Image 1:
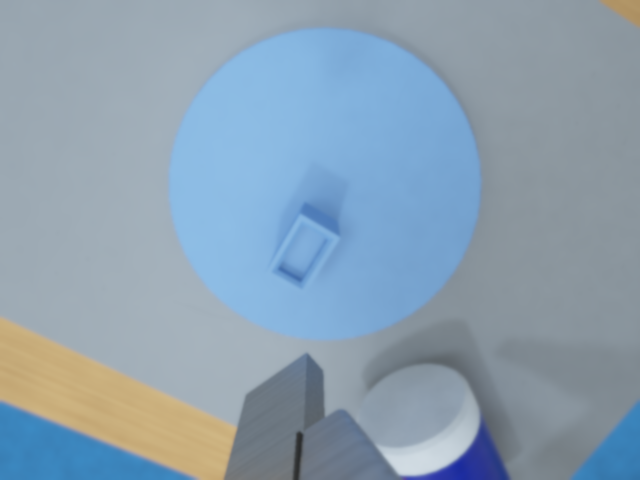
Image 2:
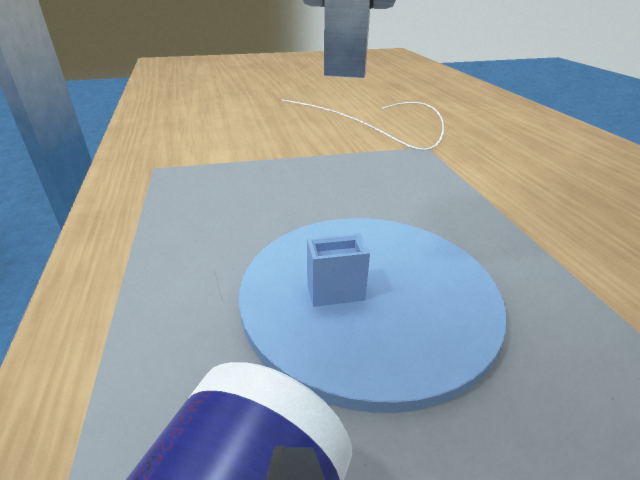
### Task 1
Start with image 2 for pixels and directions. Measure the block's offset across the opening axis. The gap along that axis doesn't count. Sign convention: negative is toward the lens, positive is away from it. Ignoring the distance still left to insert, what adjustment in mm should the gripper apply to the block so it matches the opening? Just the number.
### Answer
2.2
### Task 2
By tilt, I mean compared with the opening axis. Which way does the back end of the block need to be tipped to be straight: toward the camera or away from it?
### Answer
The back end needs to be tipped away from the camera.
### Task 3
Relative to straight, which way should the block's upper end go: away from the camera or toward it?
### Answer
Its upper end should go away from the camera.
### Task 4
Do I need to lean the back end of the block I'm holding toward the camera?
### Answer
No.
